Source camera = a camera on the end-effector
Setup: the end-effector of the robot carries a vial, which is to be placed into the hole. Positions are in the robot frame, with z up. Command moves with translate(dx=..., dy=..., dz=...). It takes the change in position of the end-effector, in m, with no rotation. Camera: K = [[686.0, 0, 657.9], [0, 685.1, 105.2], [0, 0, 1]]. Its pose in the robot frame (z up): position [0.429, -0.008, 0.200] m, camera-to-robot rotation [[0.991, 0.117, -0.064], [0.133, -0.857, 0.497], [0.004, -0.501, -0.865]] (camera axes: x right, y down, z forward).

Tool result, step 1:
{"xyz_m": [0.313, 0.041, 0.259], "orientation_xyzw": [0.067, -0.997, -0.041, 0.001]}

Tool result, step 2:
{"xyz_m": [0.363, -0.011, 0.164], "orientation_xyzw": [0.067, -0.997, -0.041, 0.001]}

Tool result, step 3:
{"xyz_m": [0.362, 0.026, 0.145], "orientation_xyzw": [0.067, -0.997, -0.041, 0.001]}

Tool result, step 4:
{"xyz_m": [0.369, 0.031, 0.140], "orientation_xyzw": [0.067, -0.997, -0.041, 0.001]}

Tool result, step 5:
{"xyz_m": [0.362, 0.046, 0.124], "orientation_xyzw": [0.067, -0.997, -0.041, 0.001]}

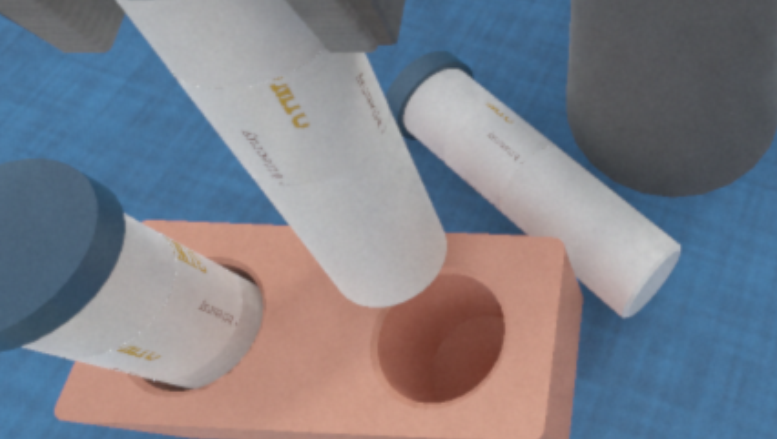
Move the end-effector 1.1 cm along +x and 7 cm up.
translate(dx=0.011, dy=0.000, dz=0.070)

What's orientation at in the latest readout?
[0.067, -0.997, -0.041, 0.001]
